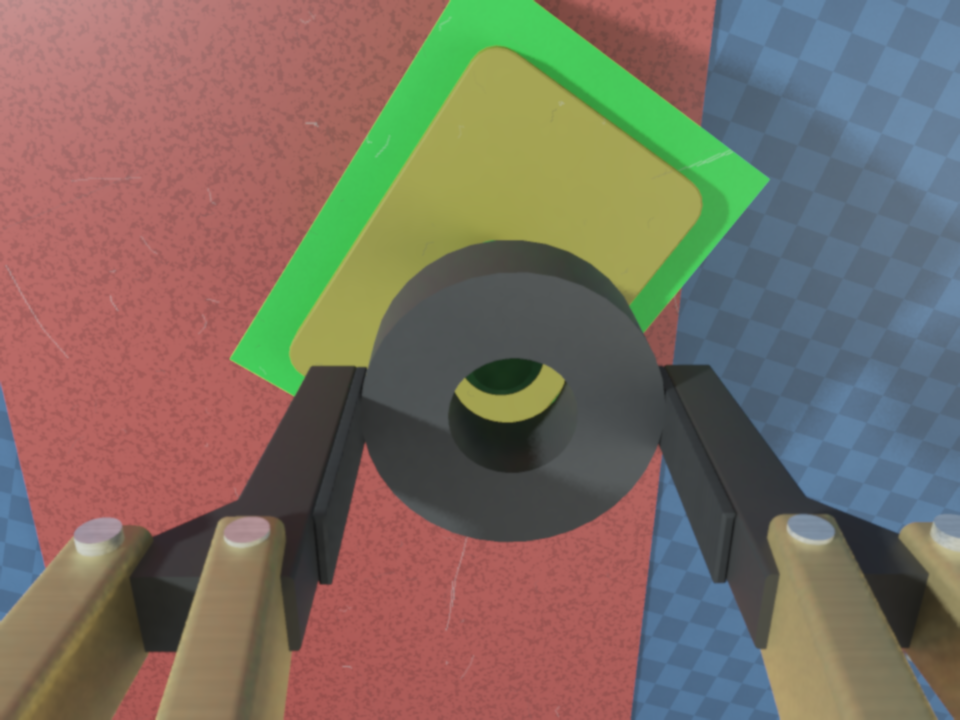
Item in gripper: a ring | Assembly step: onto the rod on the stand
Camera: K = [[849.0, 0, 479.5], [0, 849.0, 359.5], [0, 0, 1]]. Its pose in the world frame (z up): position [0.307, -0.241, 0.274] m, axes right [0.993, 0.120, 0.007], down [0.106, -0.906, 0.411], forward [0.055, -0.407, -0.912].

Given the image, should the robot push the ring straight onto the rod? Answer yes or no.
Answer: Yes. It's lined up and straight, so slide it straight on.

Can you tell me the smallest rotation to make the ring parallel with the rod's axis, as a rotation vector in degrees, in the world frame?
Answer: [0, 0, 0]

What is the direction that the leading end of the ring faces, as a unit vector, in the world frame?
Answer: [-0.01, 0.00, -1.00]

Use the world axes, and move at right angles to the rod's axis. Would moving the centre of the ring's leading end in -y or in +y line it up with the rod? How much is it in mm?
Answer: 0.7 mm +y

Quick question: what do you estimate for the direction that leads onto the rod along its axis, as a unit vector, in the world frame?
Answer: [0.00, 0.00, -1.00]
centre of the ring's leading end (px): [508, 370]
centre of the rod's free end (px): [501, 362]
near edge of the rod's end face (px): [499, 333]
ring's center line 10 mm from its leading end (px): [511, 398]
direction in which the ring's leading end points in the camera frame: [-0.01, -0.41, 0.91]
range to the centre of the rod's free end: 13.9 cm
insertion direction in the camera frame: [-0.01, -0.41, 0.91]
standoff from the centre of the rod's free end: 1.6 mm
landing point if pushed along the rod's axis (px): [507, 366]
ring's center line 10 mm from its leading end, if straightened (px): [510, 398]
